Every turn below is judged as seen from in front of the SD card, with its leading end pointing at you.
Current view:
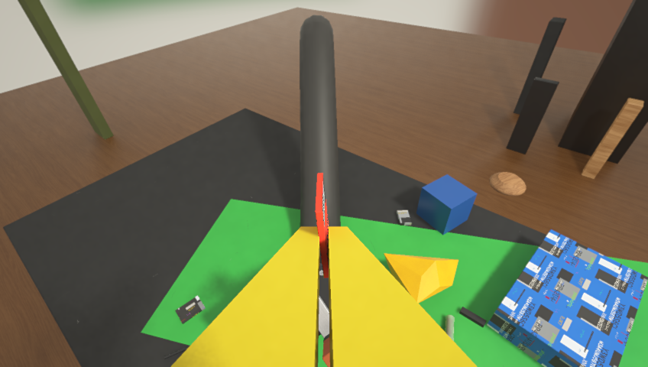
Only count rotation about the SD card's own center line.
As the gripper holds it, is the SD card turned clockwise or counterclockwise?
Clockwise
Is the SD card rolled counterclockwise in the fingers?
No
